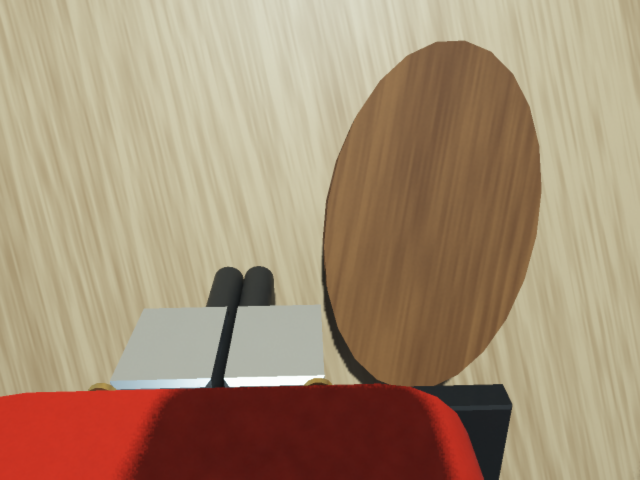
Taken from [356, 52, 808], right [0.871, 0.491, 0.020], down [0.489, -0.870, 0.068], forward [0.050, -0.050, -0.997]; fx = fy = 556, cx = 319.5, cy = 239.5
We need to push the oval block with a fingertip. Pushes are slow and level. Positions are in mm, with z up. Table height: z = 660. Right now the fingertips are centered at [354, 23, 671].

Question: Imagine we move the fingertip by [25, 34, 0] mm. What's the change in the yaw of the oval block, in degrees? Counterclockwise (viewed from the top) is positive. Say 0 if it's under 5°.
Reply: 0

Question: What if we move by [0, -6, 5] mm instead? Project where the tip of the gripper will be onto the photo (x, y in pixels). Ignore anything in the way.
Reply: [232, 321]

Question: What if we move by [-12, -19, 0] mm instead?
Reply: [166, 337]

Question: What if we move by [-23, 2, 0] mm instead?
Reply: [168, 246]

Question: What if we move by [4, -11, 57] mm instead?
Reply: [192, 442]
